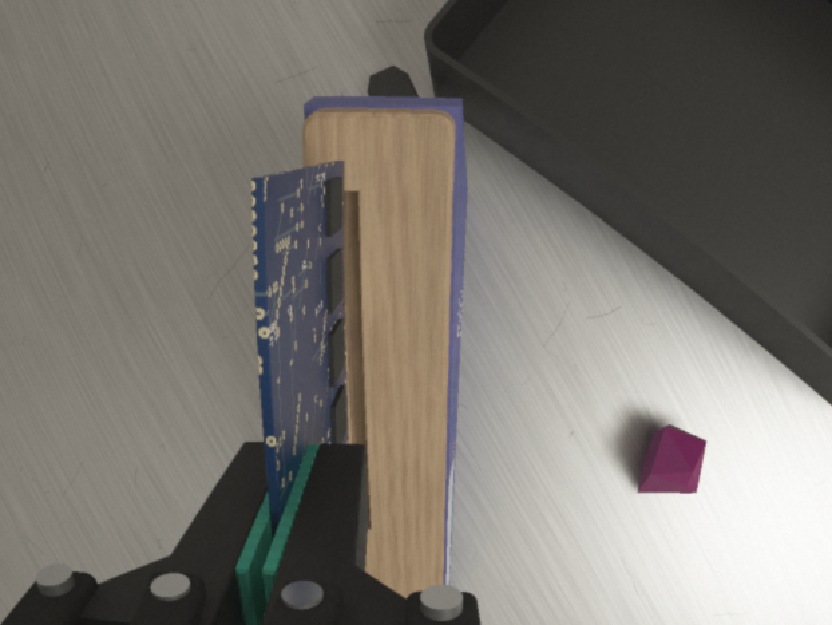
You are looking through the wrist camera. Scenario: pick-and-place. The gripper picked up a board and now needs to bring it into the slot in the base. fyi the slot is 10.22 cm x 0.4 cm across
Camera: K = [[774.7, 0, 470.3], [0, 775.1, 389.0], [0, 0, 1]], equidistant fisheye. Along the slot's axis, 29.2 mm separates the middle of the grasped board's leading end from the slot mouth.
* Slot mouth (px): (355, 382)
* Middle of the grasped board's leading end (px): (343, 392)
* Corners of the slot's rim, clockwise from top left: (341, 193), (358, 193), (370, 529), (357, 528)
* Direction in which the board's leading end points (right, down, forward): [-0.02, -0.32, 0.95]
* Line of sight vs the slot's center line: 31.8°
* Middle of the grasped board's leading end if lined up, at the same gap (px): (336, 446)
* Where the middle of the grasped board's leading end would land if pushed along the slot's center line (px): (363, 332)
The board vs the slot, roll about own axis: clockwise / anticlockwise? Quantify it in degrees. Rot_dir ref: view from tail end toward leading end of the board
Anticlockwise, 0.9°
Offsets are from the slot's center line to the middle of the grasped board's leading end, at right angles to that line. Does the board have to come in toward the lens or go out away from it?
out
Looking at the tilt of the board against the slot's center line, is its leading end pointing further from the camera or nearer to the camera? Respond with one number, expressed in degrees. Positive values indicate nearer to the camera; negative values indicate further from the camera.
-12.6
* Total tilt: 12.7°
